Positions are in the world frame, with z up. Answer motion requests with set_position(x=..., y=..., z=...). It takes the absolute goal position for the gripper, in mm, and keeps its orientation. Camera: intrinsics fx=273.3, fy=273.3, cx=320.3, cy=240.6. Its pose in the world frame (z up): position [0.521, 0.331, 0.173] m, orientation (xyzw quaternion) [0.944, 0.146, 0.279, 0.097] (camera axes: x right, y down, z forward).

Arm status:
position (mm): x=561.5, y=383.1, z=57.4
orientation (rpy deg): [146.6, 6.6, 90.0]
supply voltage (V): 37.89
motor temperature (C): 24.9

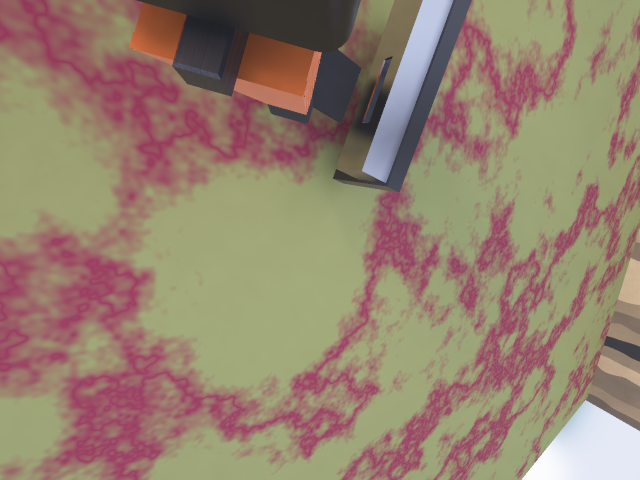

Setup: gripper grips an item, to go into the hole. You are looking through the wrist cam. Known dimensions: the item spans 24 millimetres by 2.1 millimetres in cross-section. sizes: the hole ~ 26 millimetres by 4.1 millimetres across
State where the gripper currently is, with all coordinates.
x=561.5, y=383.1, z=57.4

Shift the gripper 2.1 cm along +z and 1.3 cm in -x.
set_position(x=548.5, y=383.1, z=78.4)
